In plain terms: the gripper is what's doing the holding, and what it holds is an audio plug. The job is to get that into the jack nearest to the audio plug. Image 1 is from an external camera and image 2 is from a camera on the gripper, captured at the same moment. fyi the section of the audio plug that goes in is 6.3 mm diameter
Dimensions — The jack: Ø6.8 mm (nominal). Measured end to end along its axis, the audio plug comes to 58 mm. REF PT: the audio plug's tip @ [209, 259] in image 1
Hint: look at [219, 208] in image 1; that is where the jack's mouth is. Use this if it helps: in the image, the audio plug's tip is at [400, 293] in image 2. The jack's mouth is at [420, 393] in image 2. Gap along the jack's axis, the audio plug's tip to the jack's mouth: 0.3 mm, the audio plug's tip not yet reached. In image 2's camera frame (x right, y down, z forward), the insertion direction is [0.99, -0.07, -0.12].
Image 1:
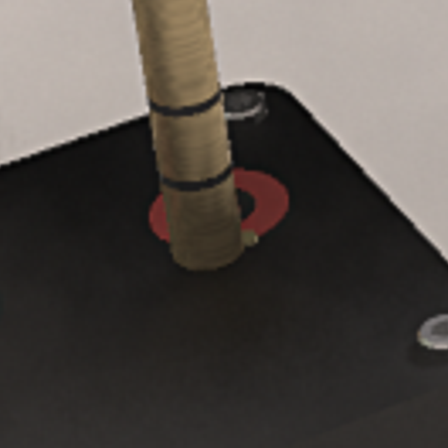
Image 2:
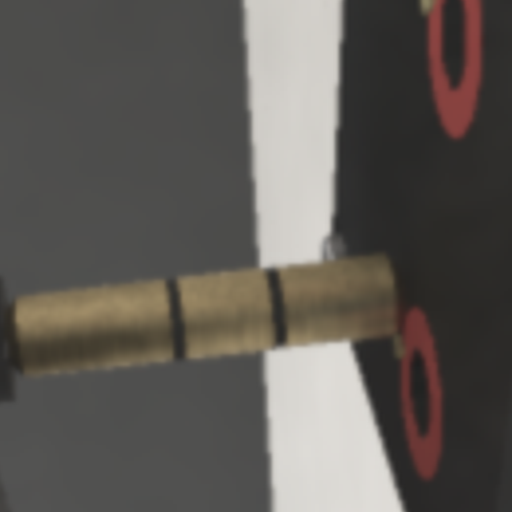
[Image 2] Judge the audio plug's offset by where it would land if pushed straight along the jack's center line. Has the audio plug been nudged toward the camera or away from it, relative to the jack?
Away from it

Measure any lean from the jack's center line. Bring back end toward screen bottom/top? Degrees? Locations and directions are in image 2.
Toward screen top, 3°

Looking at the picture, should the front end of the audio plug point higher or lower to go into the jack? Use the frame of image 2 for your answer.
lower
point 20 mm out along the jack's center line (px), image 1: [182, 19]
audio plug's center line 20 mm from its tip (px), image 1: [179, 63]
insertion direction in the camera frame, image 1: [0.05, 0.80, 0.60]
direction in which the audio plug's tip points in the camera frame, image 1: [0.03, 0.82, 0.57]
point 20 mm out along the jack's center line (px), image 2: [146, 410]
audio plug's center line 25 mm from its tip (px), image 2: [71, 330]
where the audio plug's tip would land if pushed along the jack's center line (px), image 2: [403, 293]
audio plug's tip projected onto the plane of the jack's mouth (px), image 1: [210, 261]
